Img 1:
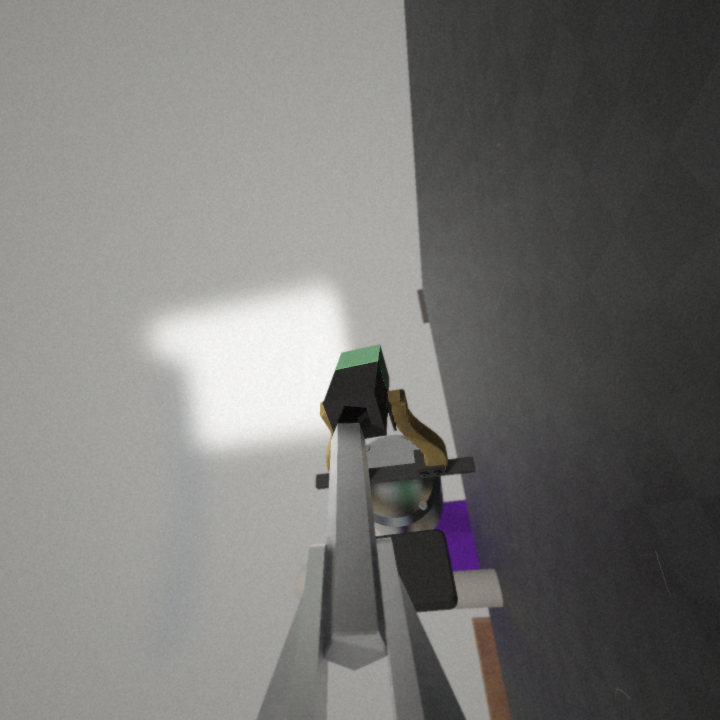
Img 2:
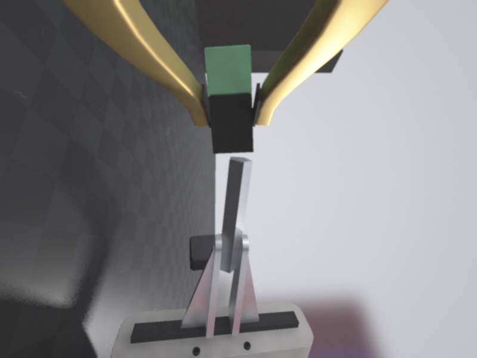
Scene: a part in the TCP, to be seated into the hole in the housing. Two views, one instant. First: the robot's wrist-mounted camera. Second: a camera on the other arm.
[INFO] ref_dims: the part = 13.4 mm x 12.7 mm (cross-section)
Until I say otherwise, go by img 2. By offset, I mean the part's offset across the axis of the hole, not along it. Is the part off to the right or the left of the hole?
It's off to the right.

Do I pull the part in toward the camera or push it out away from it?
Push it out away from the camera, 3.5 mm.

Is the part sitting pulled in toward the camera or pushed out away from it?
Pulled in toward the camera, 3.5 mm.

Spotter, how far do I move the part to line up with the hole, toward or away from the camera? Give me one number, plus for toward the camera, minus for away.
-3.5 mm

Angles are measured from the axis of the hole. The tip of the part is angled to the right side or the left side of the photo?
It is angled to the right side.

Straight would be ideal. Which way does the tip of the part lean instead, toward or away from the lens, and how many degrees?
Toward the lens, 2°
